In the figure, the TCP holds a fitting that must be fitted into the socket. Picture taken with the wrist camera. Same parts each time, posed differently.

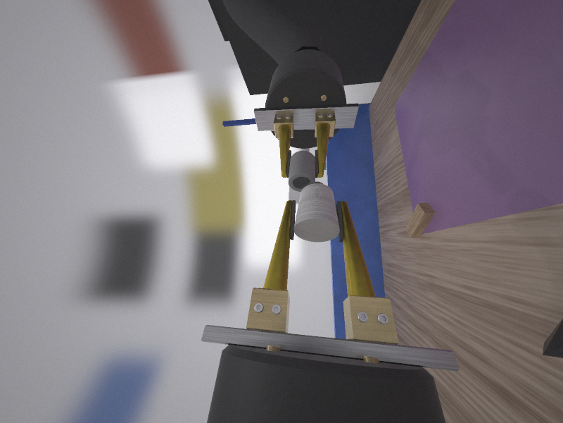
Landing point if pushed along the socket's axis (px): [316, 183]
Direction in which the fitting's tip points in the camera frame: [0.12, -0.81, 0.58]

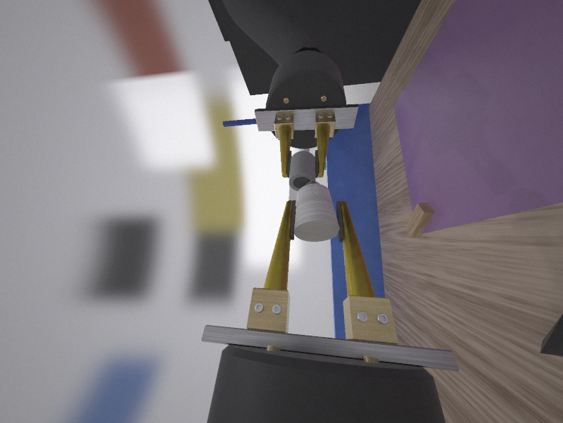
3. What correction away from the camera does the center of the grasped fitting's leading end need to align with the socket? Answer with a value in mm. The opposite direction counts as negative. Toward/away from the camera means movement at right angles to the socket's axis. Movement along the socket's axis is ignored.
1.5
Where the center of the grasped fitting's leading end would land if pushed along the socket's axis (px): [312, 182]
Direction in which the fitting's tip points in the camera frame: [0.02, -0.83, 0.56]
